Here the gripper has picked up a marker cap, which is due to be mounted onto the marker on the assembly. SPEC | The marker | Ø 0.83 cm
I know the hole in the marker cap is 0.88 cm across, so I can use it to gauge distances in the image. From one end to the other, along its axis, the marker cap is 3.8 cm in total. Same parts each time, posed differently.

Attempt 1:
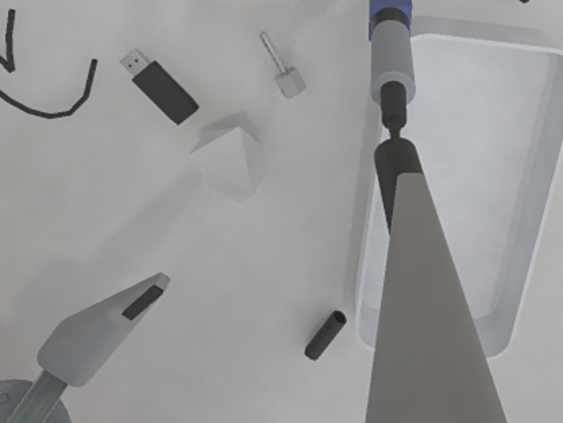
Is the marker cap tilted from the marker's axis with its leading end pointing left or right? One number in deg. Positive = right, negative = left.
-8
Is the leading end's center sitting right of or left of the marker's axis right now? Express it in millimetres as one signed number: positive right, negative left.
-0.2
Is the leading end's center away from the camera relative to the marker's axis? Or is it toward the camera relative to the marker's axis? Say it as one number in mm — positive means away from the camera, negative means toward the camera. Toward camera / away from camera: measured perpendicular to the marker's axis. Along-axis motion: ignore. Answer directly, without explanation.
0.1
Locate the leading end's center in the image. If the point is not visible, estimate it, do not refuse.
(395, 154)
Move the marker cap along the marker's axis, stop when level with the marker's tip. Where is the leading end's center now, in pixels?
(394, 142)

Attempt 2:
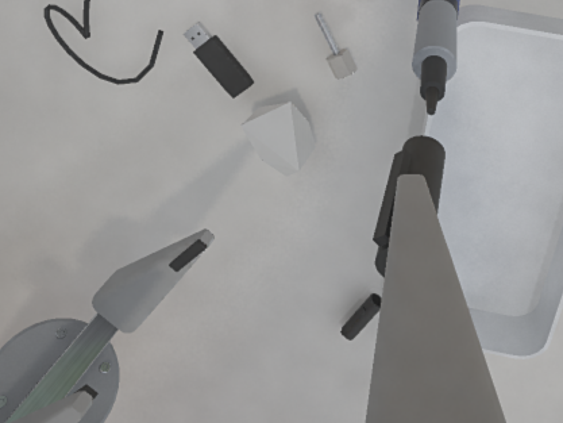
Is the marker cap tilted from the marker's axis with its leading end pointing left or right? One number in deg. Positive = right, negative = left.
4
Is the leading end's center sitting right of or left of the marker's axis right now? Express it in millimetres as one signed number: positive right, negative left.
-1.1
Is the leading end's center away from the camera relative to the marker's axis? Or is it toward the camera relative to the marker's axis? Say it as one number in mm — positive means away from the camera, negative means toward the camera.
4.9
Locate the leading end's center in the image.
(423, 152)
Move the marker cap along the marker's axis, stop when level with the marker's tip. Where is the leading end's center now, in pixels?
(425, 125)

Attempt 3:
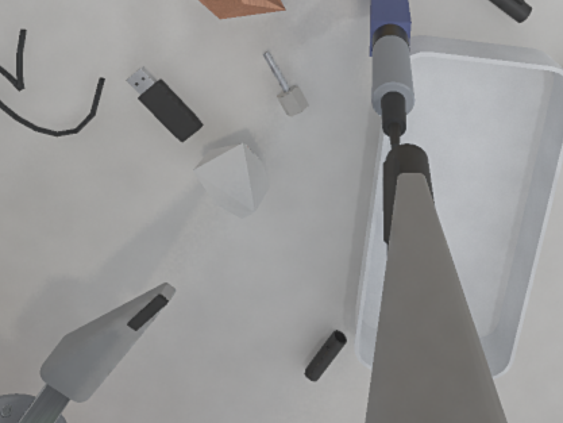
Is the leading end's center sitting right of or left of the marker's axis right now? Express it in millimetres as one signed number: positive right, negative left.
3.0
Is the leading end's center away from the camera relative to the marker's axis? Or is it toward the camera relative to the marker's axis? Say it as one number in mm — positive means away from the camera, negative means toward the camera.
-2.9
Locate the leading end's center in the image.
(406, 161)
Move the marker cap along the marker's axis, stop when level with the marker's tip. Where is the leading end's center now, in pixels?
(405, 138)
